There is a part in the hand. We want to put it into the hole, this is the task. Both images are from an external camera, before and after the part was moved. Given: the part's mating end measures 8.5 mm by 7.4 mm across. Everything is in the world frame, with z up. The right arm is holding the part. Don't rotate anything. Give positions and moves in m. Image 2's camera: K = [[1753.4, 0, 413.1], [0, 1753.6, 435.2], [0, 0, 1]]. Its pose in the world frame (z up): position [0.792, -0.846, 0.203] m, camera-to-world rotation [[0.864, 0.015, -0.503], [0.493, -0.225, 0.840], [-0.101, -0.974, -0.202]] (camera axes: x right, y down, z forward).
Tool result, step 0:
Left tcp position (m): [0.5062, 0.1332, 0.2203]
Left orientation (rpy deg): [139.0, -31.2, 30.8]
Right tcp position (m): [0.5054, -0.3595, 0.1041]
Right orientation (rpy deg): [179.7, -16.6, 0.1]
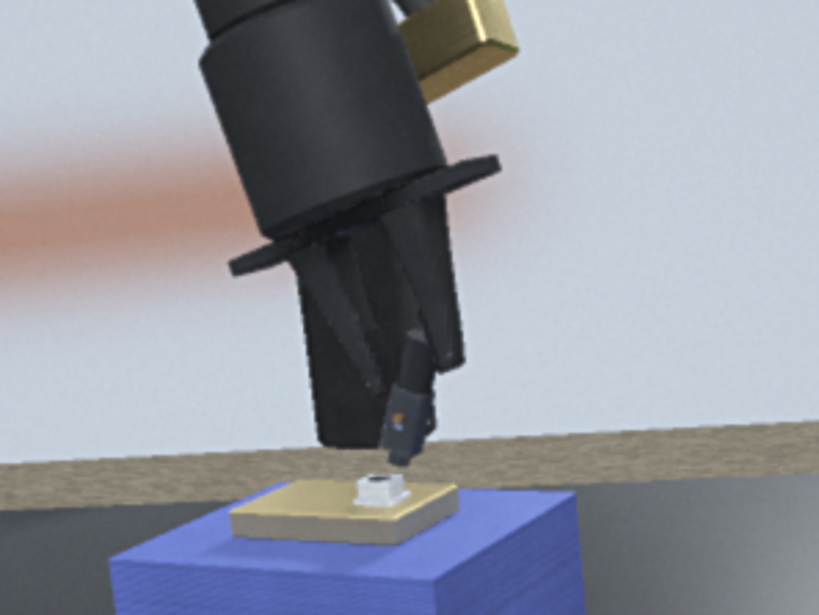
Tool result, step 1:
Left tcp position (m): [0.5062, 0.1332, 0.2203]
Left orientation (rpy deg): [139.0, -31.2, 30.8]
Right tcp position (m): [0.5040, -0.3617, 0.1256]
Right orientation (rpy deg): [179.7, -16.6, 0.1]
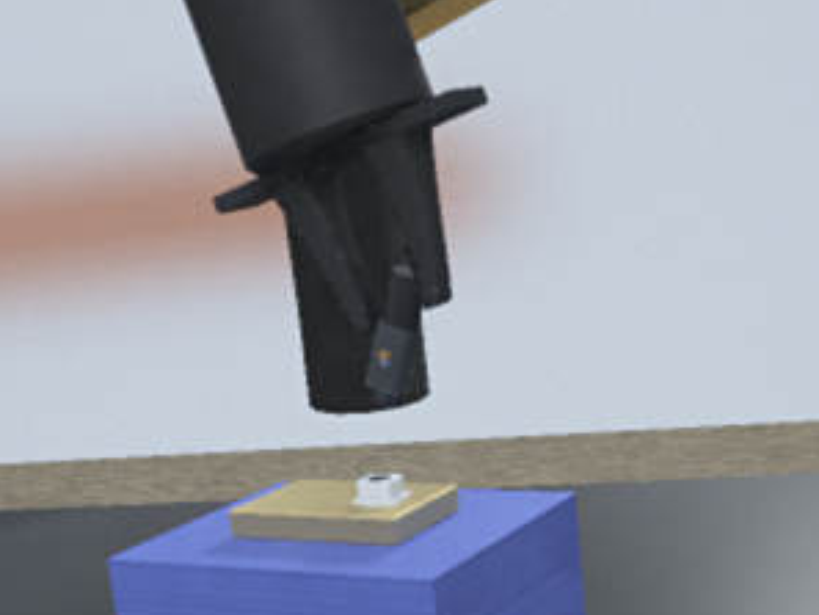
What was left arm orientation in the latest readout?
[139.0, -31.2, 30.8]
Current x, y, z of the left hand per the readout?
[0.5062, 0.1332, 0.2203]
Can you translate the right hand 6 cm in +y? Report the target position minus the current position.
[0.0000, 0.0600, 0.0000]
